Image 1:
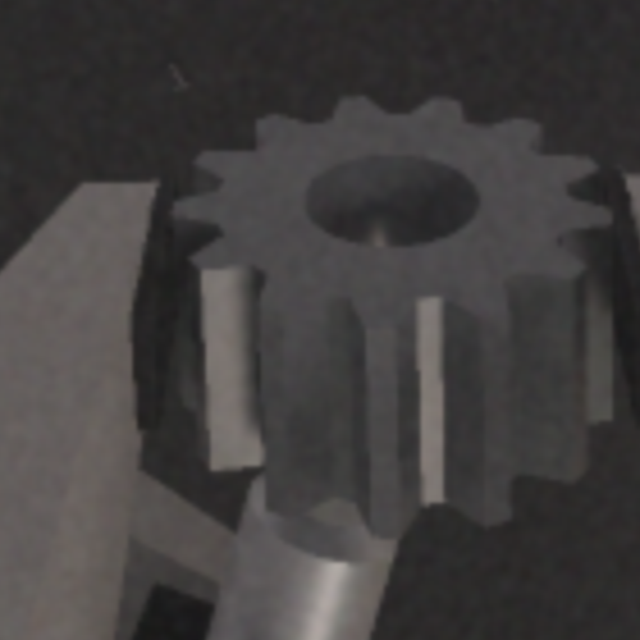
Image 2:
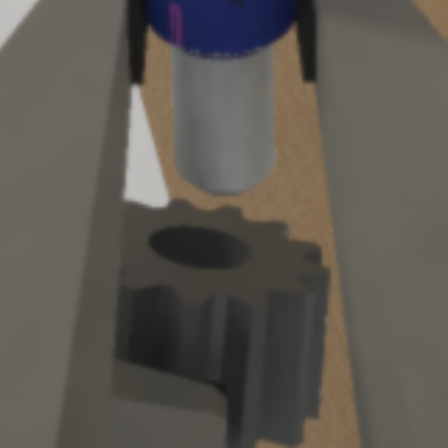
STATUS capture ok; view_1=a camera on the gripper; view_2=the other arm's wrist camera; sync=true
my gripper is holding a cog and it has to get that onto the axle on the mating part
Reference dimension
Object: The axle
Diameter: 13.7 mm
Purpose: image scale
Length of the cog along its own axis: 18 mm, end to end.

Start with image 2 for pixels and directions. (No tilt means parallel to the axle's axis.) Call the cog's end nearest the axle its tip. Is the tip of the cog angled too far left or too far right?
Too far right
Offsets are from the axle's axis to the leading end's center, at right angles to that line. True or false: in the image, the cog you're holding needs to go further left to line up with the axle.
False
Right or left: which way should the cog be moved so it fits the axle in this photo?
right
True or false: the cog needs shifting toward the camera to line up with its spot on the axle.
True
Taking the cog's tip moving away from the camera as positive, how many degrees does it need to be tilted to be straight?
-17°
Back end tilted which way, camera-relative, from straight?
Toward the camera.
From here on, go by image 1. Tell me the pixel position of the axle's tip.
(330, 492)
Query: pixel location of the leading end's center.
(396, 388)
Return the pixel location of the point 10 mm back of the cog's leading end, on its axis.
(393, 284)
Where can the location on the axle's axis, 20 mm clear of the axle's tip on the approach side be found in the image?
(392, 283)
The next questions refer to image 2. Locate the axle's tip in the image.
(225, 173)
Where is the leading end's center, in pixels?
(199, 246)
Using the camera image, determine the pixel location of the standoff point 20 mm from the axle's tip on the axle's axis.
(228, 305)
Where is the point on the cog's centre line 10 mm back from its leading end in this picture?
(192, 324)
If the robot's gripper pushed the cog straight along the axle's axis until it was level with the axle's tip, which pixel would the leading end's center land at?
(197, 163)
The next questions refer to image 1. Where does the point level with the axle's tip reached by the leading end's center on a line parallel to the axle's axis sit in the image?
(355, 524)
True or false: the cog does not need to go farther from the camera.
False
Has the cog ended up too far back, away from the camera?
No
